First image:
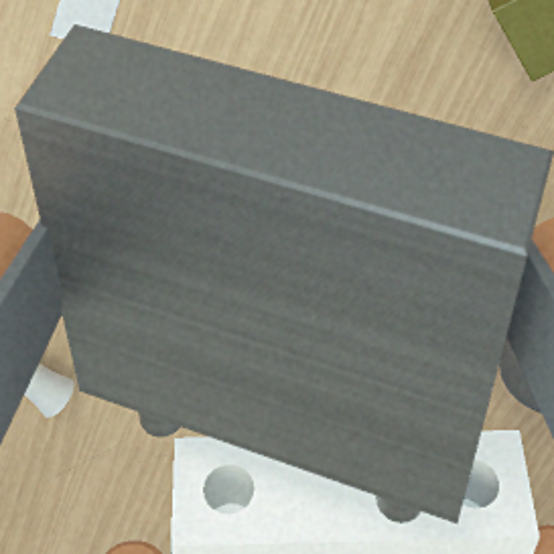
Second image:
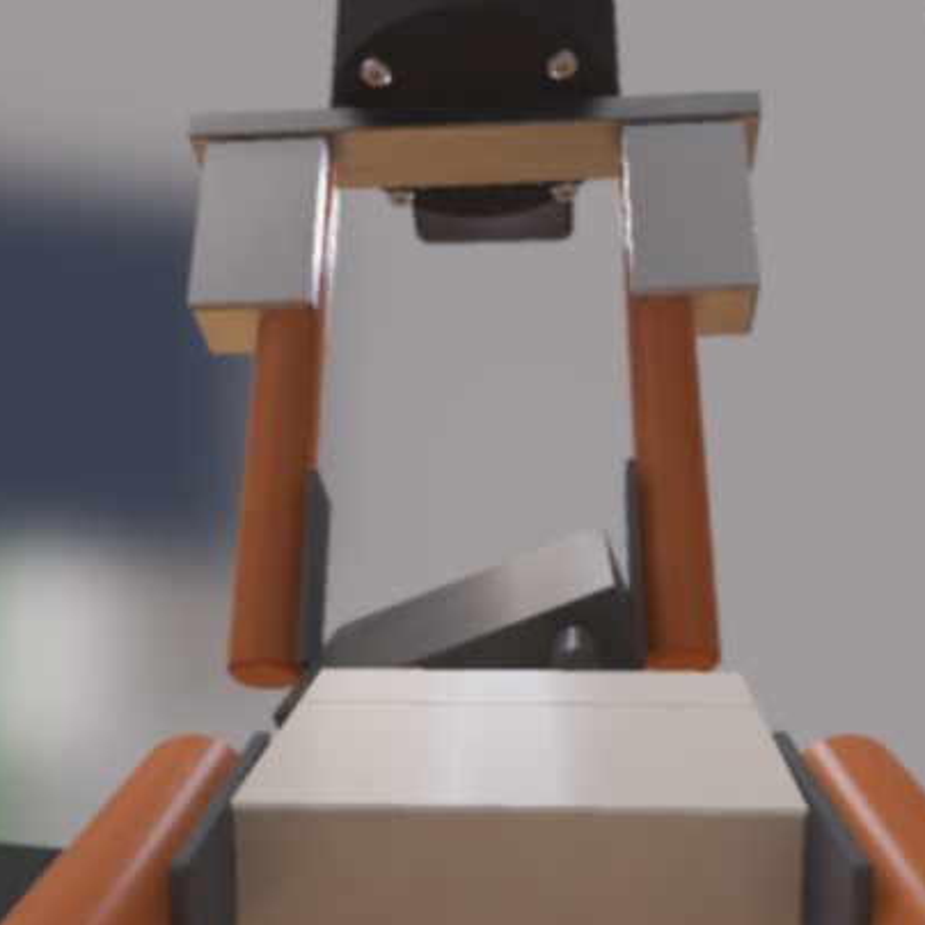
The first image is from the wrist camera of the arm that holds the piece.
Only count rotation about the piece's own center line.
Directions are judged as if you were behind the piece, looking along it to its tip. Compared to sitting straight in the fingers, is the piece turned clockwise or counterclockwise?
Clockwise
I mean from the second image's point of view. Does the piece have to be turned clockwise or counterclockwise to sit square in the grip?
Clockwise
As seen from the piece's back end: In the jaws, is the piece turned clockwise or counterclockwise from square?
Clockwise
